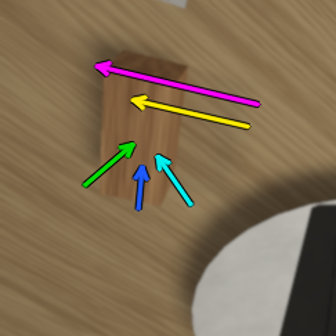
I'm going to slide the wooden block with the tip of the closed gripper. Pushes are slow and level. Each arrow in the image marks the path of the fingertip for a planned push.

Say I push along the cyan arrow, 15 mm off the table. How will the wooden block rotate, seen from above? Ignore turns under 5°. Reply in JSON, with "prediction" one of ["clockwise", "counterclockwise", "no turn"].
{"prediction": "clockwise"}
